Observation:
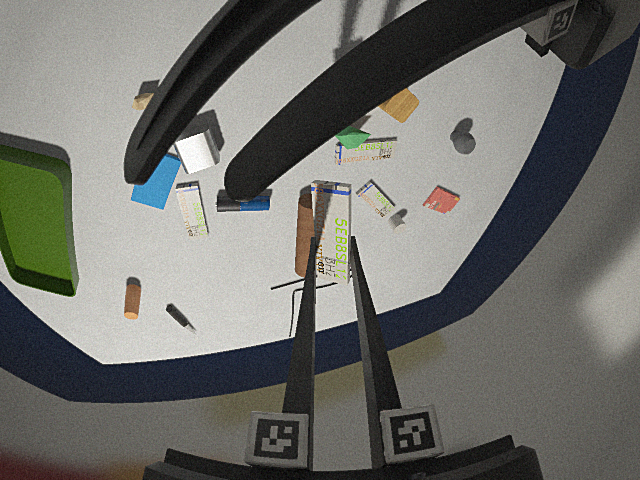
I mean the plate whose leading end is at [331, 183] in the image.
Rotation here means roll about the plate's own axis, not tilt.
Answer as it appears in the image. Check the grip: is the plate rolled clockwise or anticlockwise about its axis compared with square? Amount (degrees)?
Clockwise, 24 degrees
